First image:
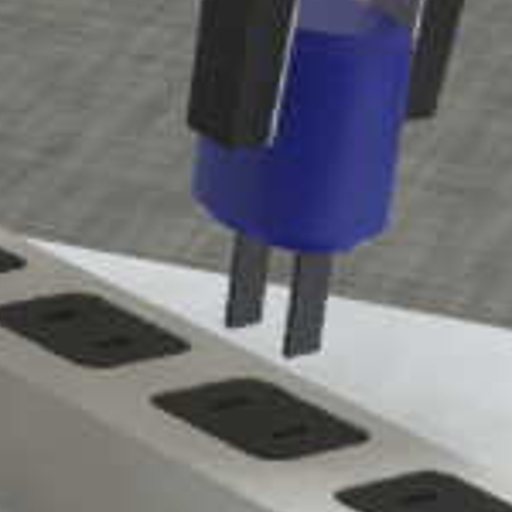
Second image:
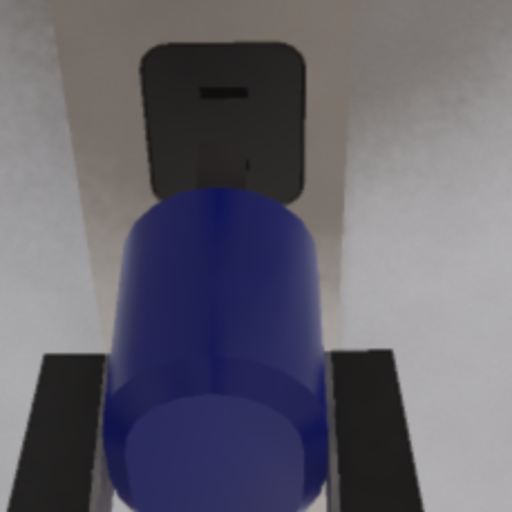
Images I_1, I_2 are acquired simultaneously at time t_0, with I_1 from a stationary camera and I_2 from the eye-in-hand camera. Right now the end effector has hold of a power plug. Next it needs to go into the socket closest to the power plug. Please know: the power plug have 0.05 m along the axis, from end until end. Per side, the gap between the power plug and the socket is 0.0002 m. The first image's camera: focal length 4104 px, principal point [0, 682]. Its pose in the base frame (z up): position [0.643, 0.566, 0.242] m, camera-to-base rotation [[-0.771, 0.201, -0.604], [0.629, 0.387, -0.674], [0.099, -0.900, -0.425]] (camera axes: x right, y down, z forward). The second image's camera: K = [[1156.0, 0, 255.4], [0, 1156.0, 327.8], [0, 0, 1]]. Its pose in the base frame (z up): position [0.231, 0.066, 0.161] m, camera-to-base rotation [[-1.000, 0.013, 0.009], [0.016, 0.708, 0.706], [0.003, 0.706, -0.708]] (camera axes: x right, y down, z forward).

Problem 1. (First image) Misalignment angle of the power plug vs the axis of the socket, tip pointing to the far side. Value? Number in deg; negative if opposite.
0
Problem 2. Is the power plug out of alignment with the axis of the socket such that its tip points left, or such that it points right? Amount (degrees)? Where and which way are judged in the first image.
0°
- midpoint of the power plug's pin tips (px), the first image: [271, 340]
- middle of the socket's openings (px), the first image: [259, 418]
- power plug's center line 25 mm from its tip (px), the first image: [292, 178]
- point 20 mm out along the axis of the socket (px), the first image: [277, 291]
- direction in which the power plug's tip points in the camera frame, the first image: [-0.10, 0.90, 0.43]
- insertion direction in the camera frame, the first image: [-0.10, 0.90, 0.43]
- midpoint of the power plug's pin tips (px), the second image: [224, 182]
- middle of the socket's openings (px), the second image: [225, 130]
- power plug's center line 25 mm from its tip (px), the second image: [220, 309]
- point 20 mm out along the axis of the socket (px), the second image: [222, 218]
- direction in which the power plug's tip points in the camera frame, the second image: [0.00, -0.71, 0.71]
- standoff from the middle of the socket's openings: 12.3 mm
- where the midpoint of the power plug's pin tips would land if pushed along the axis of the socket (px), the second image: [225, 130]
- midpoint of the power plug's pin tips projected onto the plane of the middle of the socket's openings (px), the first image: [260, 418]
